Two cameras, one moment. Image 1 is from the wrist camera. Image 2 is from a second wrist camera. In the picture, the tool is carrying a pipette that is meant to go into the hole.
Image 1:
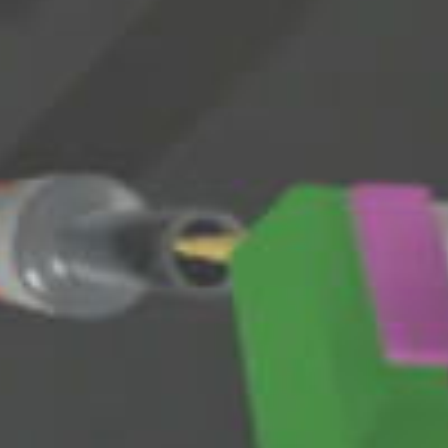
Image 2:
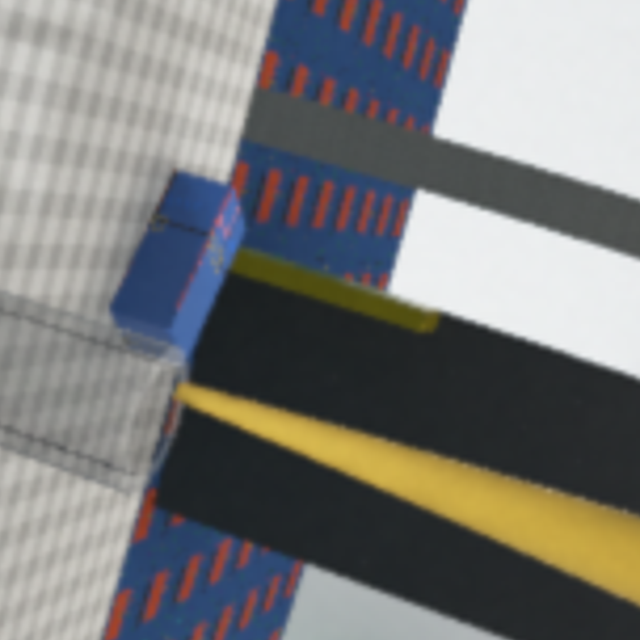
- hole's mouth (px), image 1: (206, 252)
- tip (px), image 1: (179, 245)
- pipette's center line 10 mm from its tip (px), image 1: (210, 247)
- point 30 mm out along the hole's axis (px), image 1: (312, 259)
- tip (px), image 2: (178, 390)
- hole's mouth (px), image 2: (154, 421)
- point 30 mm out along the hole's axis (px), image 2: (487, 541)
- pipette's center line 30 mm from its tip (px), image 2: (524, 516)
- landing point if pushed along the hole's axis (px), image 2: (151, 381)
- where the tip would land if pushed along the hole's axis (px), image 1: (173, 245)

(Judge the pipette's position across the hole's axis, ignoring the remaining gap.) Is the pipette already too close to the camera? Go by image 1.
Yes

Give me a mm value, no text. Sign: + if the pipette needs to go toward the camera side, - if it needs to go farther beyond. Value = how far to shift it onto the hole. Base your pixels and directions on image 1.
-5.0

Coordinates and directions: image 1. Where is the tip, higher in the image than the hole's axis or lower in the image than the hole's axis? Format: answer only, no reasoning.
higher

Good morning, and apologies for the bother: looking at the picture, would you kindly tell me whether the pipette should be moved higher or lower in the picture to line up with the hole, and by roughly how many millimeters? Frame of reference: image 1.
Lower, by 0.8 mm
